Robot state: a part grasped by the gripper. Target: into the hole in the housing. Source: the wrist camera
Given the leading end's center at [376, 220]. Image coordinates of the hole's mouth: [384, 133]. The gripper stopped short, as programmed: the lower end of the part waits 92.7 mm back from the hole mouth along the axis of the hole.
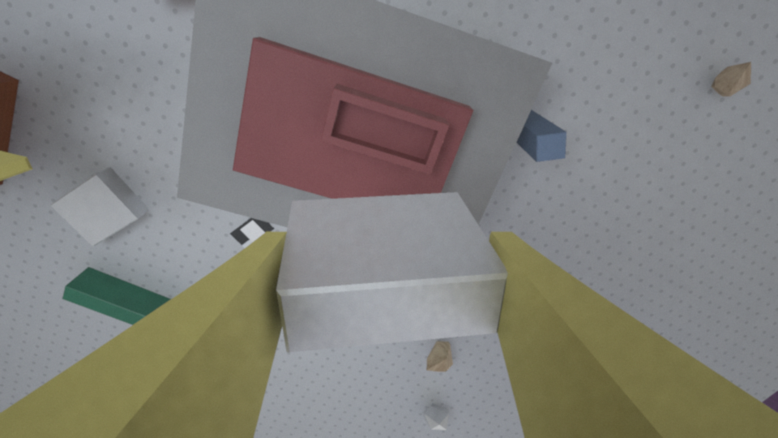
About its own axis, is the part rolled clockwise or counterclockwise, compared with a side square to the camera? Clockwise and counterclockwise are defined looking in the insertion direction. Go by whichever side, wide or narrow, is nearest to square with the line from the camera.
Clockwise
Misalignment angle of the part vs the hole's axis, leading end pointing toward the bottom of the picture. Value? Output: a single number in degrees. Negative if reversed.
-3
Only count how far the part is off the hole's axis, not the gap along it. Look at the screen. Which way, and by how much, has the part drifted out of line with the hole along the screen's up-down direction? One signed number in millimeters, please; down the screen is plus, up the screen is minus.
+6 mm
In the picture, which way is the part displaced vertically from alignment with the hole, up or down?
Down
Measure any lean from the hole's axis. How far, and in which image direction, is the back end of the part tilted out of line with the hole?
7° to the right
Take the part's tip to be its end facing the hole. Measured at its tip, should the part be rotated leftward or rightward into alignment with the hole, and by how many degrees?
Rightward, 7°
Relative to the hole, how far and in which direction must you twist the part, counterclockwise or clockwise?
Twist it 17° clockwise.
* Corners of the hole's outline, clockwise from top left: [339, 99], [438, 131], [425, 165], [330, 136]
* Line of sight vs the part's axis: 30°
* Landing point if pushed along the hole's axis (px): [381, 144]
